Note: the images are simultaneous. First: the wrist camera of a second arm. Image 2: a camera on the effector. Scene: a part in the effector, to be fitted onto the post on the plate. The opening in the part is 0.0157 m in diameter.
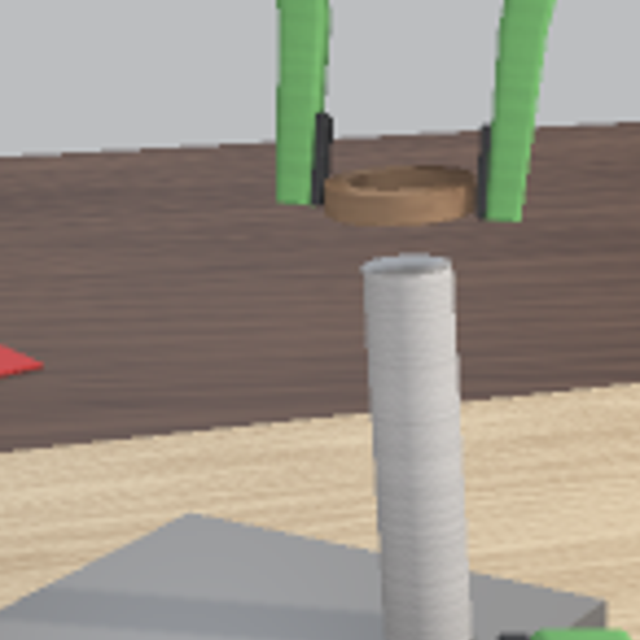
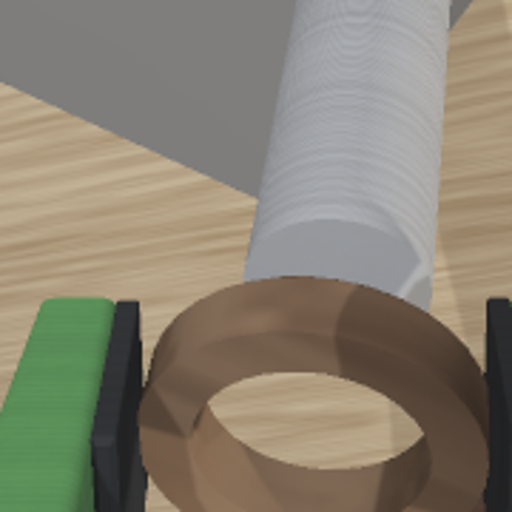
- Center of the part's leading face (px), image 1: [400, 210]
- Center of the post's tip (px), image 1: [407, 265]
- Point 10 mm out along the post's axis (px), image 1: [403, 202]
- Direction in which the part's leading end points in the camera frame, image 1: [0.08, 0.99, 0.14]
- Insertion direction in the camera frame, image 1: [0.08, 0.99, 0.14]
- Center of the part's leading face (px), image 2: [318, 394]
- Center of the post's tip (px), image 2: [337, 287]
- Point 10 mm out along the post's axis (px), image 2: [322, 401]
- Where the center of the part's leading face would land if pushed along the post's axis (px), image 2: [331, 294]
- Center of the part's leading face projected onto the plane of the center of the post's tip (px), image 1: [403, 266]
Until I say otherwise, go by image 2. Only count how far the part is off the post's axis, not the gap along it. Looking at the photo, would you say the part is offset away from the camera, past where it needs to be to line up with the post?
Yes
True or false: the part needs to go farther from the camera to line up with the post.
False
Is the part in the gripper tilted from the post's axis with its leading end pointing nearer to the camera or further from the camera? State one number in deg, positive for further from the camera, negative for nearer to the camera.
0
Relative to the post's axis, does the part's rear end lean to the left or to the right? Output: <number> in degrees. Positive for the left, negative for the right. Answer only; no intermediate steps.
0
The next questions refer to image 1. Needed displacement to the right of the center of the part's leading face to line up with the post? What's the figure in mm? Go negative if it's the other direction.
0.5
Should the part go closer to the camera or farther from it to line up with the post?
Farther
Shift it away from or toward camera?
Away
